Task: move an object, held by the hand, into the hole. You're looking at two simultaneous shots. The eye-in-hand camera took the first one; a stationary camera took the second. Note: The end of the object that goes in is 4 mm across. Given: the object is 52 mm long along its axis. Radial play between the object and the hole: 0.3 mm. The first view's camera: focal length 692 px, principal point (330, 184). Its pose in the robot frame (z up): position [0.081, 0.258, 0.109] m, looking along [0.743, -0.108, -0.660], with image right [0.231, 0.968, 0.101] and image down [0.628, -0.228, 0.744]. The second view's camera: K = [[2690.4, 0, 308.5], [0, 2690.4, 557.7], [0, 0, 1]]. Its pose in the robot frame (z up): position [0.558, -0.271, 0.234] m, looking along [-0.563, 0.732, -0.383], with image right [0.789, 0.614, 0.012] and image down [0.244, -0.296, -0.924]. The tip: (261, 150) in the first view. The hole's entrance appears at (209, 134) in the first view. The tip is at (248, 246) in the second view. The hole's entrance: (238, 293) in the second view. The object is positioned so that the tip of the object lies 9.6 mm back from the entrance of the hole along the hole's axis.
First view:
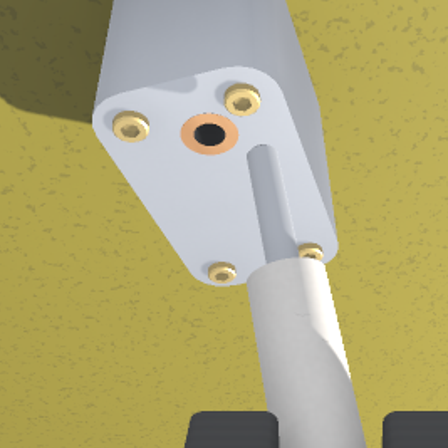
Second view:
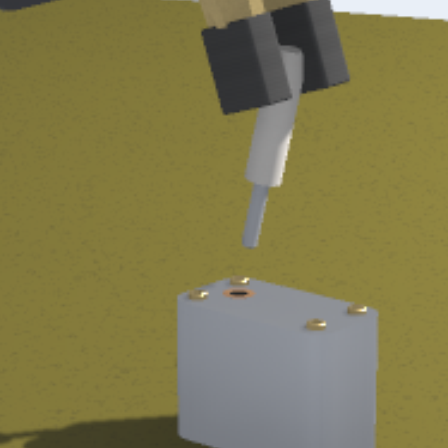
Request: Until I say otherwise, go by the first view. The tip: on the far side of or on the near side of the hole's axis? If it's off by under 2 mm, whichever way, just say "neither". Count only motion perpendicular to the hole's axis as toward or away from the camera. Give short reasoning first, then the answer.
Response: The first view: tip at (261, 150), hole at (209, 134)
The second view: tip at (248, 246), hole at (238, 293)
Let g be the gap along the axis, d the offset away from the first view's camera, and s the offset to the right in the first view
s ≈ 6.9 mm
In the first view it looks 1.9 mm out along the axis: 0.7 g + 0.72 d - 0.04 s = 1.9
In the second view it looks 11.8 mm out along the axis: 0.96 g - 0.25 d + 0.15 s = 11.8
Solving: g = 9.6 mm, d = -6.3 mm
So: near side

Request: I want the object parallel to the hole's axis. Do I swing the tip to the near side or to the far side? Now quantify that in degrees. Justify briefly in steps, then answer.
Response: If it were straight, the object would be seen about 45° from end-on
It's seen about 55° from end-on
Its back end leans 55 - 45 = 10° to the far side, so its tip points to the near side
So: far side, 10°

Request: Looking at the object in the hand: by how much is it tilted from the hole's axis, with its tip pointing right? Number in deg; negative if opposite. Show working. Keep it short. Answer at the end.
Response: Tip at (261, 150)
30 mm back along its center line: (306, 377)
If it were straight, that would be at (271, 363)
The difference has a component of 37.3 px right
At about 9.64 px/mm, that's 37.3 / 9.64 = 3.9 mm
Its back end leans asin(3.9 / 30) = 7° that way, so its tip points left
So: -7
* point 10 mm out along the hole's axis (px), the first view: (208, 186)
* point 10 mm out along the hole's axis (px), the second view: (238, 254)
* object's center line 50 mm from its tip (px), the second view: (288, 56)
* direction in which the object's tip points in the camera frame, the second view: [-0.21, 0.88, 0.43]
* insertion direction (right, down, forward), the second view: [-0.01, 0.92, 0.38]
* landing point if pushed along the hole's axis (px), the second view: (248, 283)
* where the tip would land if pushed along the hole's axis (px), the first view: (258, 101)

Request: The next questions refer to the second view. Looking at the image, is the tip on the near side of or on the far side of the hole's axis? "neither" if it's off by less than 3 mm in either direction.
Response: far side
